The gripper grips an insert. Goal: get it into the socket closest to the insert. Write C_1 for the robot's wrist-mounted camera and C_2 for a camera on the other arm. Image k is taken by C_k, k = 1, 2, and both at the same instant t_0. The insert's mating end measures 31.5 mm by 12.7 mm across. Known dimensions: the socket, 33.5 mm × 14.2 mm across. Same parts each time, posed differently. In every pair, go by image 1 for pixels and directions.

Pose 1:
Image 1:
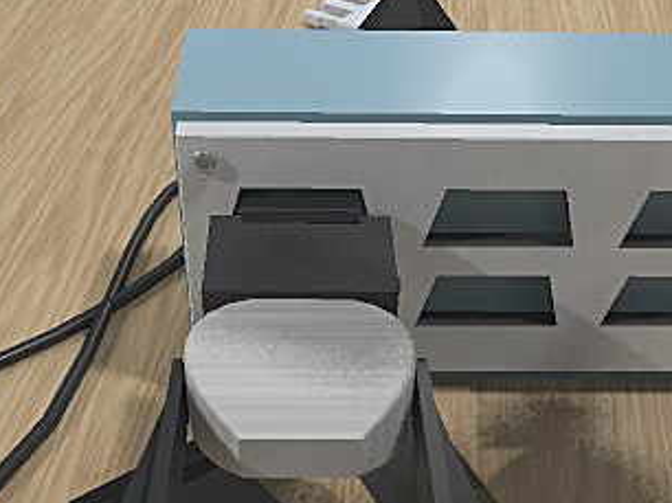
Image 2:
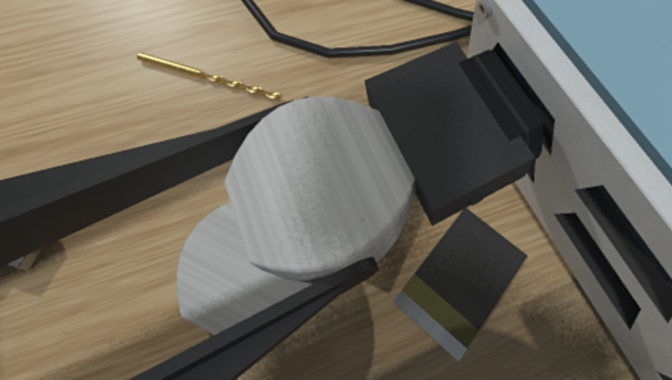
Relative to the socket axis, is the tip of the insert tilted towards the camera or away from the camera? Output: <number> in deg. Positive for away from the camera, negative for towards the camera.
0
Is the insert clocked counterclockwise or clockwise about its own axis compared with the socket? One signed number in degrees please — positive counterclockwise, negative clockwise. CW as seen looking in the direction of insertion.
0
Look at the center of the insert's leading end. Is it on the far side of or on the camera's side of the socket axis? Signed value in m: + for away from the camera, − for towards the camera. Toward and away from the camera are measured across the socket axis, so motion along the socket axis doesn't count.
0.000
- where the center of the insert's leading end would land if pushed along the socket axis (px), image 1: (300,217)

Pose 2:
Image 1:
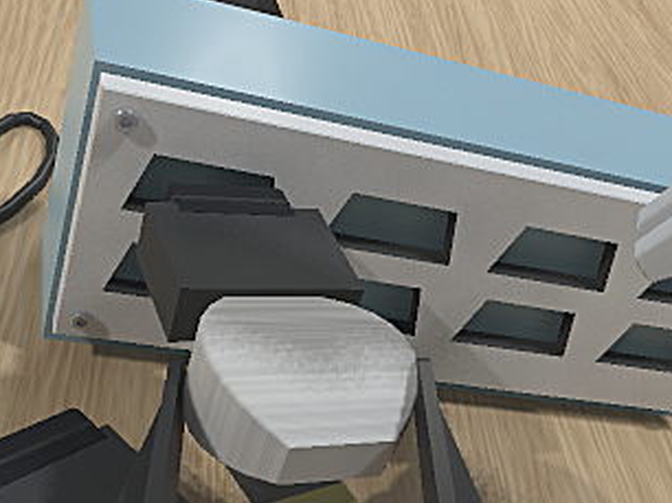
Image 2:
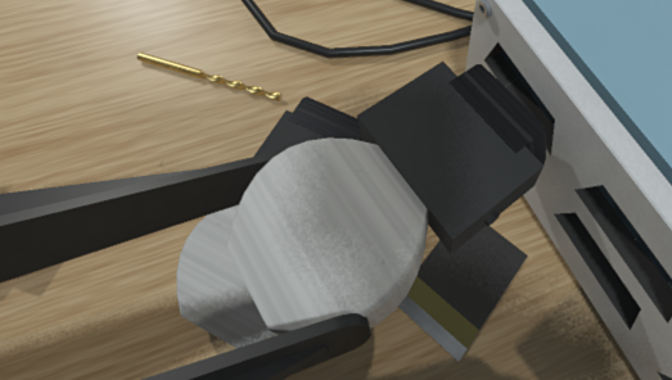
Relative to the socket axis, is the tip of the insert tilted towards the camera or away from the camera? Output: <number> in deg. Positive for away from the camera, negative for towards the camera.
-4
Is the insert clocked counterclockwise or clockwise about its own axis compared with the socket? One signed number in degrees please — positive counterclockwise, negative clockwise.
2
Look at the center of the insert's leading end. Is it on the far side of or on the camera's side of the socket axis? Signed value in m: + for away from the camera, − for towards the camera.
0.001
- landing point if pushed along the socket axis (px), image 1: (216,197)
